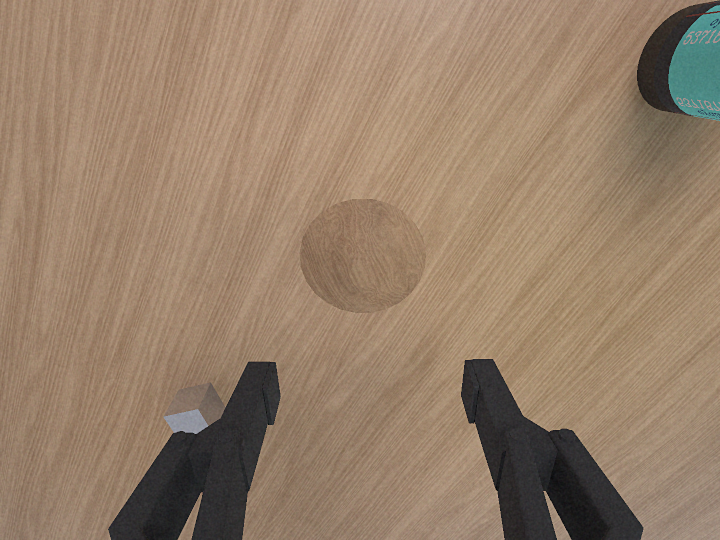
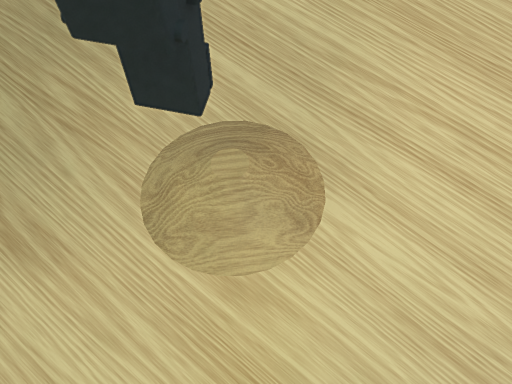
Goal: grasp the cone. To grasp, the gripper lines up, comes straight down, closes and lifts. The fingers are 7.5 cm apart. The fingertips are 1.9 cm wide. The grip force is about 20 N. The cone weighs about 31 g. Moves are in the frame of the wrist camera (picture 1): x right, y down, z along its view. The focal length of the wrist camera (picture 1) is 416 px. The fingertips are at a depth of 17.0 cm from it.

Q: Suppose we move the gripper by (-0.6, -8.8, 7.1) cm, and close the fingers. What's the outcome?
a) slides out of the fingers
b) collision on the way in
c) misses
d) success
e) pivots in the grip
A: c
